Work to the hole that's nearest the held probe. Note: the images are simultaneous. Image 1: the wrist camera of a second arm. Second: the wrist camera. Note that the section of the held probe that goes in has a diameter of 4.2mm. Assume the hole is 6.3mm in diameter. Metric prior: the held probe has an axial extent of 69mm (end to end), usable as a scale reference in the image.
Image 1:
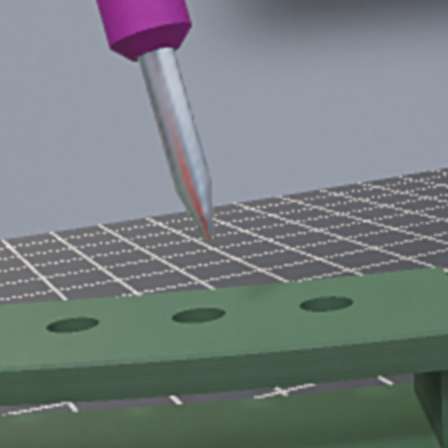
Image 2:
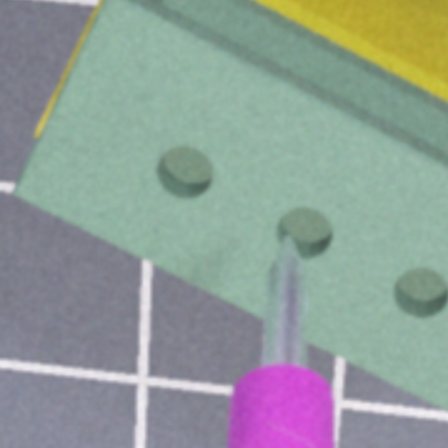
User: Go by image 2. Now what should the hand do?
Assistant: Tilt the held probe's back end 8° to the left and 13° toward the viewer, pivoting on its tip. Shift the held probe 1.5 mm to the right and 3.4 mm away from the viewer. Then guide it straight in.
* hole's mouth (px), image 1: [198, 315]
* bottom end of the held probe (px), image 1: [210, 242]
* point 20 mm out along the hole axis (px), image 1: [181, 143]
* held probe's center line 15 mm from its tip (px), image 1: [172, 112]
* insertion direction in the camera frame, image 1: [0.09, 0.99, 0.10]
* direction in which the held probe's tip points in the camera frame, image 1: [0.28, 0.96, -0.09]
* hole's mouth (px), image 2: [304, 233]
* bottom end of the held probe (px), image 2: [288, 237]
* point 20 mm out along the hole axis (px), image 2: [282, 318]
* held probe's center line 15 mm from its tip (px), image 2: [285, 336]
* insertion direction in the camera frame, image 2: [0.09, -0.40, 0.91]
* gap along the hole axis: 9.1 mm
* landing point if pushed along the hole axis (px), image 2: [298, 202]
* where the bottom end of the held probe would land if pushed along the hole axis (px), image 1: [217, 321]
